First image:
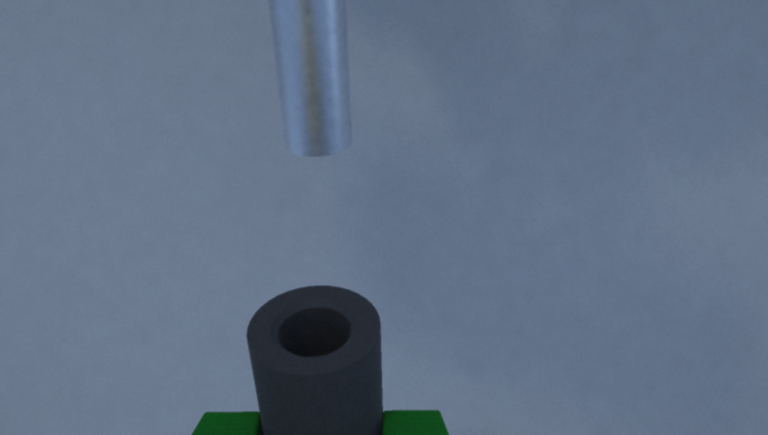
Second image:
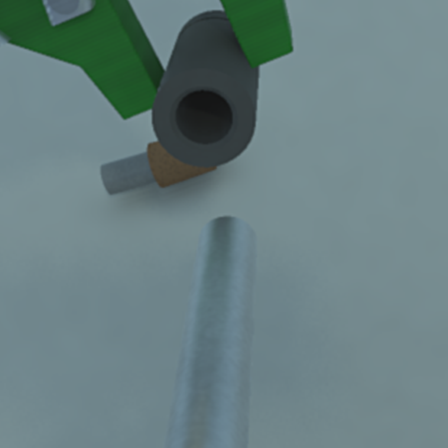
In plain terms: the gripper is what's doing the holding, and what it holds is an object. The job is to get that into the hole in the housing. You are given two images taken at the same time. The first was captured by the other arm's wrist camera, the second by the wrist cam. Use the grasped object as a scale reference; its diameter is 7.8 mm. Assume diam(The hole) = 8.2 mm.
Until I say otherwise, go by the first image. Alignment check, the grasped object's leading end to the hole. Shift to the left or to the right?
left
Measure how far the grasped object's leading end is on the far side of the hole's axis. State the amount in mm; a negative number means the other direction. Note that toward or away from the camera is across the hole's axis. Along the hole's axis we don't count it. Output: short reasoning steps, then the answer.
The first image: leading end at (318, 142), hole at (314, 326)
The second image: leading end at (227, 242), hole at (203, 119)
Let g be the gap along the axis, d the offset away from the first image's camera, and s the offset to the right in the first image
s ≈ 2.3 mm
In the first image it looks 20.5 mm out along the axis: 0.76 g + 0.65 d - 0.01 s = 20.5
In the second image it looks 6.4 mm across the axis (right is positive): 0.69 d - 0.72 s = 6.4
Solving: g = 17.0 mm, d = 11.7 mm
Answer: +11.7
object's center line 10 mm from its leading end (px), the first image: (311, 54)
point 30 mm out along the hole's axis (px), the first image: (287, 60)
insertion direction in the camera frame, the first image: [0.02, 0.86, 0.52]
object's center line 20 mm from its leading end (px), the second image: (219, 322)
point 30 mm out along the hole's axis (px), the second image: (185, 206)
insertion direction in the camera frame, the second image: [-0.04, -0.43, 0.90]
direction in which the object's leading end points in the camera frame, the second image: [-0.04, -0.43, 0.90]
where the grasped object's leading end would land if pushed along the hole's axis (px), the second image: (233, 190)
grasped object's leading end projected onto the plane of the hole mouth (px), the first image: (328, 264)
